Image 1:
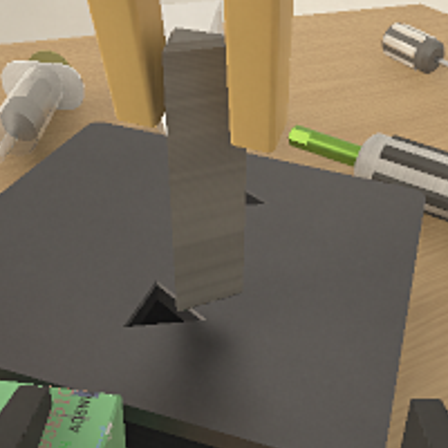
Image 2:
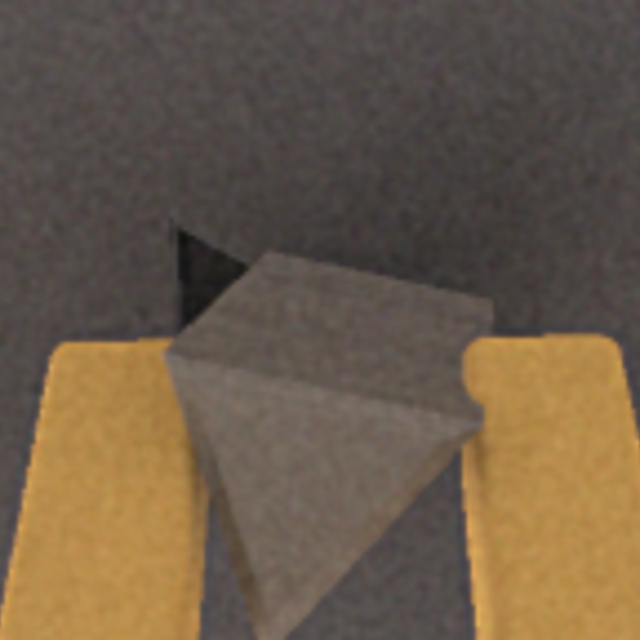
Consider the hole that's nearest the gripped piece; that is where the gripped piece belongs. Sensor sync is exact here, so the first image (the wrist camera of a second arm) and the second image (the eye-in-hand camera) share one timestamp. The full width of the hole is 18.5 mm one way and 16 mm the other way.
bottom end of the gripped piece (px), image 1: [200, 295]
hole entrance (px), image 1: [162, 308]
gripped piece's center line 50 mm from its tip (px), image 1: [195, 75]
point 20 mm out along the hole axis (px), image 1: [161, 240]
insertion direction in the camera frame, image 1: [-0.08, 0.72, 0.69]
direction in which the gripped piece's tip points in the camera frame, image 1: [-0.03, 0.78, 0.63]
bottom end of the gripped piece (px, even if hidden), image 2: [367, 337]
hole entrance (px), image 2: [246, 340]
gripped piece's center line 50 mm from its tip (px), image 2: [311, 459]
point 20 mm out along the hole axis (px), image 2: [237, 397]
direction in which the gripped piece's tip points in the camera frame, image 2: [0.10, -0.12, 0.99]
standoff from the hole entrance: 6.1 mm
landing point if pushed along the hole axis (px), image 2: [366, 322]
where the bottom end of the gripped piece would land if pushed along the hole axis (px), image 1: [200, 314]
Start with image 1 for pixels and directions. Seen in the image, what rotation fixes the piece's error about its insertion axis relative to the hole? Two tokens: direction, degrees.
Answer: clockwise 17
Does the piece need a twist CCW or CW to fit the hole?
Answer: It needs a 17° twist CW.
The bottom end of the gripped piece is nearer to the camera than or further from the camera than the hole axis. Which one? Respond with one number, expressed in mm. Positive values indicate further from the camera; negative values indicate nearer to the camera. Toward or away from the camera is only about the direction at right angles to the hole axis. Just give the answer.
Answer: -2.2
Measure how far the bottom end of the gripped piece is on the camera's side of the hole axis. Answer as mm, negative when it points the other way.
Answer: 2.2
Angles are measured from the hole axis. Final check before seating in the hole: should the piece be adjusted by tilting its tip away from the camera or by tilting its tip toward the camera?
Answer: It should be adjusted by tilting its tip 5° away from the camera.
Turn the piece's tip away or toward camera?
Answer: away
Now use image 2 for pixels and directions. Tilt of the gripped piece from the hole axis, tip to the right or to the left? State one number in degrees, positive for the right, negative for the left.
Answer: 5
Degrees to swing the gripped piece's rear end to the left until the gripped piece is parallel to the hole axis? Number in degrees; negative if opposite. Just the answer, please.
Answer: -5
